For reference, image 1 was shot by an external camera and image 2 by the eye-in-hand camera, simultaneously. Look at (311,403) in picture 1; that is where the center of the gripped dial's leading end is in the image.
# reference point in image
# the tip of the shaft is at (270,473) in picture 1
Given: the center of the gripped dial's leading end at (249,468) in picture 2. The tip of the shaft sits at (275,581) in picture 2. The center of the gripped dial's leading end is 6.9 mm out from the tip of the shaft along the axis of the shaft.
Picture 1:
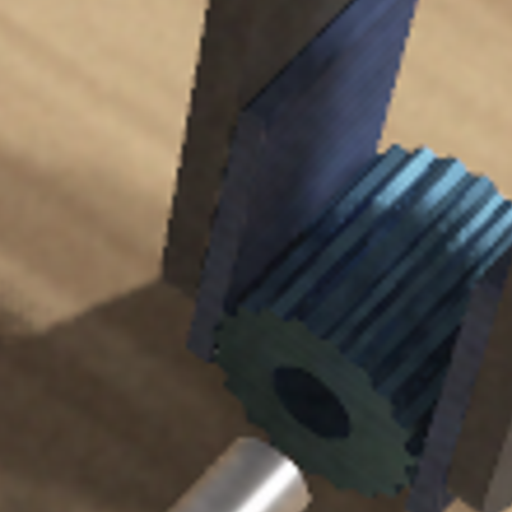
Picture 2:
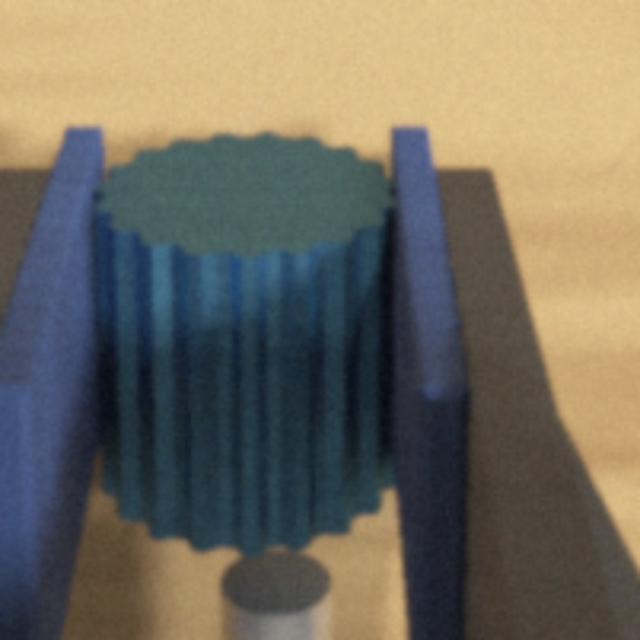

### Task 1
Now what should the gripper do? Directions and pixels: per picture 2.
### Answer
Move the gripped dial 1.6 mm right and 1.1 mm toward the camera. Then slide it straight on.
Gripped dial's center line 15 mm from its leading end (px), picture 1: (440,266)
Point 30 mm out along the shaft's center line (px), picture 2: (273,111)
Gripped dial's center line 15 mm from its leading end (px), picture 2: (247,235)
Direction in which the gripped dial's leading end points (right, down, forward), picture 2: [0.00, 0.98, 0.22]
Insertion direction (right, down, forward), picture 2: [0.00, 0.98, 0.22]
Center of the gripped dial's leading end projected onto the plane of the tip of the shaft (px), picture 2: (249,571)
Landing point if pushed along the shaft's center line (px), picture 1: (250,467)
